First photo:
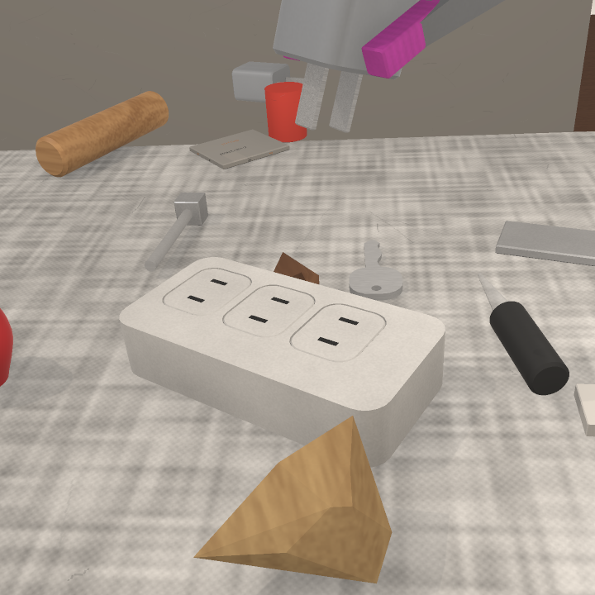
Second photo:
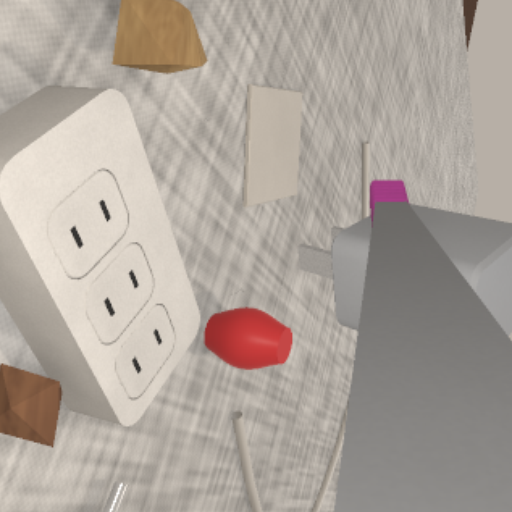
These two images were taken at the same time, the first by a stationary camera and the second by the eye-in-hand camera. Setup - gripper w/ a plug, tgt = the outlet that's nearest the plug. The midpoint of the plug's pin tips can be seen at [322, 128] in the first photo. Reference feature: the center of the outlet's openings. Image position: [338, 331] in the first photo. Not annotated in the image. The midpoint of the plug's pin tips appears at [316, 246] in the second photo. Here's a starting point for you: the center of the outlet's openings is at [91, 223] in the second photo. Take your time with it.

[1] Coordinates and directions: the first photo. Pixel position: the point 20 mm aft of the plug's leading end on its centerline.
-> [340, 49]
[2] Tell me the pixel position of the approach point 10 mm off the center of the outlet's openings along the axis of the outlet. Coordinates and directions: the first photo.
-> [337, 304]
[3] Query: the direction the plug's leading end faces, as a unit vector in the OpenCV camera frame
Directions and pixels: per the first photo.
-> [-0.21, 0.91, 0.36]
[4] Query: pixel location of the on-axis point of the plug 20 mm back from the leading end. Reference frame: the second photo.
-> [383, 264]
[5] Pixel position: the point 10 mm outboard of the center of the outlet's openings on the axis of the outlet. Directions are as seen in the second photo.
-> [120, 228]
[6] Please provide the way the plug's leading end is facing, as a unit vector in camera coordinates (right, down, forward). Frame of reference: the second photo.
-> [-0.78, -0.20, 0.59]
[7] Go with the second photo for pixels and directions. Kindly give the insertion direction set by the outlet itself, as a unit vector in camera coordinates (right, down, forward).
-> [-0.94, -0.13, 0.32]
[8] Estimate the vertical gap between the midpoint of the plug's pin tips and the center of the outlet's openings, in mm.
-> 66
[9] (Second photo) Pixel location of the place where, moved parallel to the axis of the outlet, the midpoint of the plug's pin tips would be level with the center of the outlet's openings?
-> [99, 215]
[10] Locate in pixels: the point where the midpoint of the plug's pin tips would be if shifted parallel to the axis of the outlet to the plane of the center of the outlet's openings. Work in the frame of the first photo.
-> [332, 337]
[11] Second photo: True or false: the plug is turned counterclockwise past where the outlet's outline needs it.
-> False
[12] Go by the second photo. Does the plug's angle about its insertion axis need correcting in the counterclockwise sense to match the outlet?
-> Yes.
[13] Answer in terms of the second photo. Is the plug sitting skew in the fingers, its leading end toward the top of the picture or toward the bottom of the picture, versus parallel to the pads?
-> Down
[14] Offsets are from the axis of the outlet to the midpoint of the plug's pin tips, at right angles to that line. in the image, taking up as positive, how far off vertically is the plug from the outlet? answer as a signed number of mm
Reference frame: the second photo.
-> +3 mm
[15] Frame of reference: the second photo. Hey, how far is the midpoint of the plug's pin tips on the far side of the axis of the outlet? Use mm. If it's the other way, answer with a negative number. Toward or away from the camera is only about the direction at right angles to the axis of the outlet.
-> +3
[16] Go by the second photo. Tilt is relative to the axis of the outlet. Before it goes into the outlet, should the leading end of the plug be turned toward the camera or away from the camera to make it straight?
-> toward
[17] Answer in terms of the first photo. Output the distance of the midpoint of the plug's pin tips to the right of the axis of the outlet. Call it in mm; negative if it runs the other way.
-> -2
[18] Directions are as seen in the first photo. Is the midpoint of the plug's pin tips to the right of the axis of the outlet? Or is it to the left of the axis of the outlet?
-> Left
